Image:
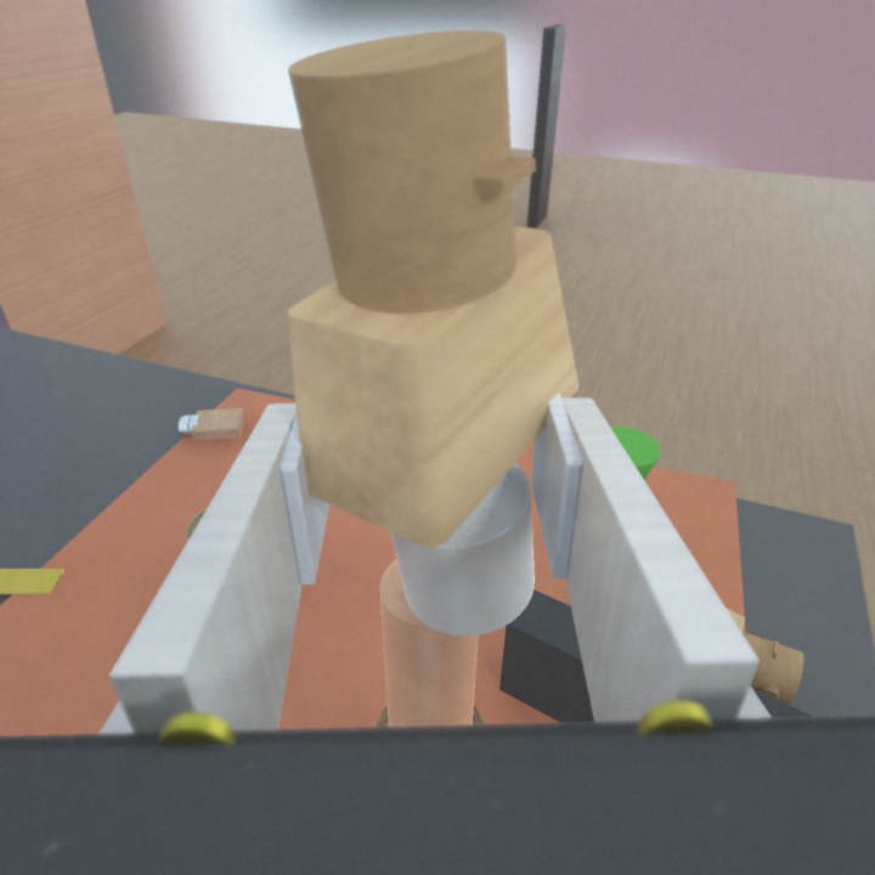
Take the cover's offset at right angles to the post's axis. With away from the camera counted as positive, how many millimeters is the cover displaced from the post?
-2.0 mm
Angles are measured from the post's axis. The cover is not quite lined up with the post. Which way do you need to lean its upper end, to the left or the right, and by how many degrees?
To the right, 7°
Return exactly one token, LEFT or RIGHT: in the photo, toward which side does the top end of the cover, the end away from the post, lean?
LEFT
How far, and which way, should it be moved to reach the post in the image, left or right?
7.2 mm left
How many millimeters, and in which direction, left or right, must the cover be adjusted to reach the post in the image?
7.2 mm, left
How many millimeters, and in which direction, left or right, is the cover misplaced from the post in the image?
7.2 mm, right
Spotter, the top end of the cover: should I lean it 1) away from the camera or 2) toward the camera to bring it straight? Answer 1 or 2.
1
